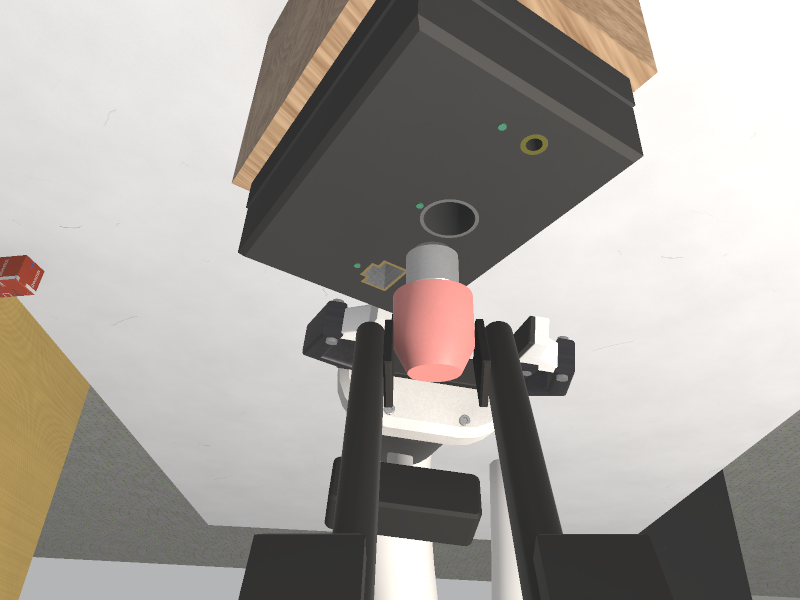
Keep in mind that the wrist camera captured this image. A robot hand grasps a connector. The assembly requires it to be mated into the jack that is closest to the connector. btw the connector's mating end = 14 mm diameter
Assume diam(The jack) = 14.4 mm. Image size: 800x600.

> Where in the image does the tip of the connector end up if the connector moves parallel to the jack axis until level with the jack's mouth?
(432, 220)

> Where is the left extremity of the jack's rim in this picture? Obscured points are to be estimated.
(423, 219)

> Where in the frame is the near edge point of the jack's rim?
(449, 201)

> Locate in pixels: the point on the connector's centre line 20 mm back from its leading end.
(433, 318)

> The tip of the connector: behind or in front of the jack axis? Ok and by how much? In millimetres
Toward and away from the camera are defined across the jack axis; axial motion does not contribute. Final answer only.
0 mm

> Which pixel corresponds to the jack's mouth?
(449, 219)

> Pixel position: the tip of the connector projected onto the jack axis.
(449, 250)

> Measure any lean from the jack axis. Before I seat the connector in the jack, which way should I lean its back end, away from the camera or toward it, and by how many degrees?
Toward the camera, by 7.5 degrees.

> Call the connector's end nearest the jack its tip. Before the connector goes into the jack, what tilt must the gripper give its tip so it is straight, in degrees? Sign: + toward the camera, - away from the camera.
-7.5°

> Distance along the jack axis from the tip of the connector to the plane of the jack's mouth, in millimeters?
11 mm

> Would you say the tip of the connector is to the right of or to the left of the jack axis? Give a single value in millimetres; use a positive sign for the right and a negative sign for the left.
-5

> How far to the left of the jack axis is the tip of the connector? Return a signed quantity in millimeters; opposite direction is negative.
5

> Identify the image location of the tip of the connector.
(431, 250)

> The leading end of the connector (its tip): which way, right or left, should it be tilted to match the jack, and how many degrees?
Right, 2.2°

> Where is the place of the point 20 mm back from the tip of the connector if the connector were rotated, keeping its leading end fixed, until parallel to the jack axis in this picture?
(430, 313)

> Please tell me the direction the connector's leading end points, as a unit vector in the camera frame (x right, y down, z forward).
[0.00, -0.90, 0.44]

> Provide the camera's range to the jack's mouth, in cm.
18.6 cm
